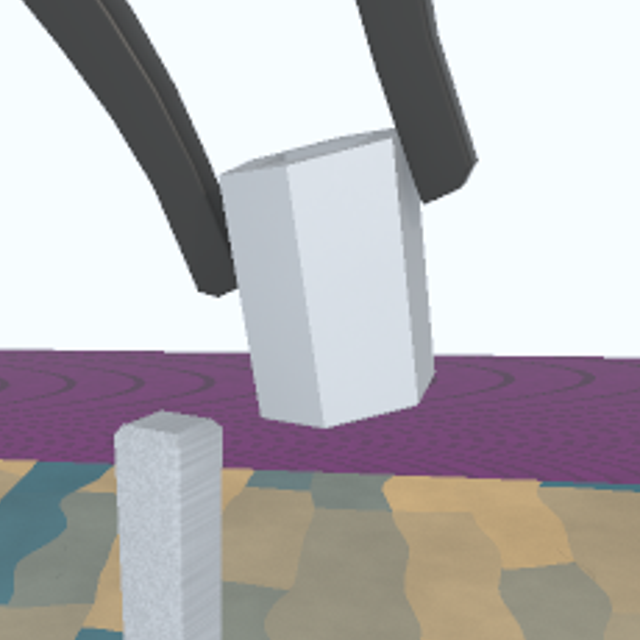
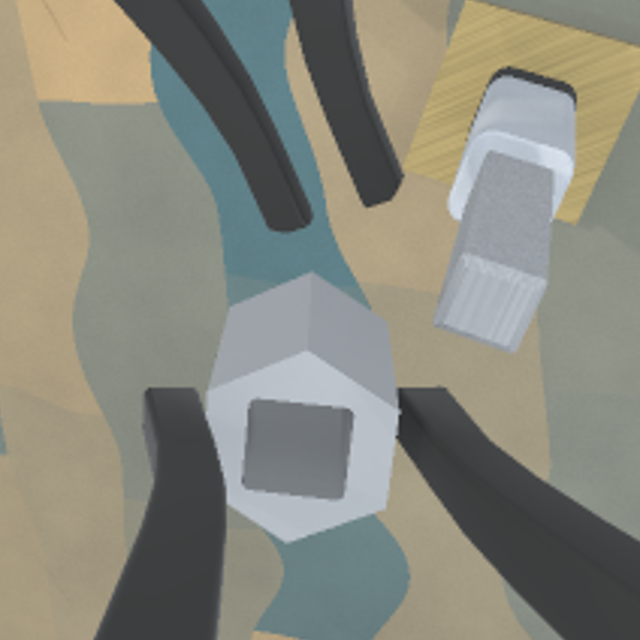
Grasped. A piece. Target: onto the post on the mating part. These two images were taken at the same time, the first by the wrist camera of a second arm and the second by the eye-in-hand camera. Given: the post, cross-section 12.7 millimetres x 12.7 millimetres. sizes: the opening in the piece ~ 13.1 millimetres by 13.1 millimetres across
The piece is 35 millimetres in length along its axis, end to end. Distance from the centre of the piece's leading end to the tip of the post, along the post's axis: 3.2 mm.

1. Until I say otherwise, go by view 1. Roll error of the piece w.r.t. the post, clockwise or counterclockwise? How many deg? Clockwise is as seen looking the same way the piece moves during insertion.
counterclockwise, 13°
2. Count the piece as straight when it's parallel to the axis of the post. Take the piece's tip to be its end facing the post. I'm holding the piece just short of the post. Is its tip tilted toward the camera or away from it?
Away from the camera.
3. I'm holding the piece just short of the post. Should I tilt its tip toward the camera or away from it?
Toward the camera.
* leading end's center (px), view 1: (348, 397)
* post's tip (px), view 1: (168, 421)
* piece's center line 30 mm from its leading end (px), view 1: (320, 190)
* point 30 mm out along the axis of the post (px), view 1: (163, 215)
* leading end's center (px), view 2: (303, 354)
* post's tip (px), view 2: (487, 307)
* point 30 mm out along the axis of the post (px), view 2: (471, 398)
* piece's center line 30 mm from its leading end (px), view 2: (297, 433)
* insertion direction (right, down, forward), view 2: [0.38, -0.41, 0.83]
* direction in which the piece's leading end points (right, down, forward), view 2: [0.22, -0.34, 0.91]
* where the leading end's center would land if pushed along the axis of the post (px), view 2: (307, 346)
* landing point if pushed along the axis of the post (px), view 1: (346, 417)
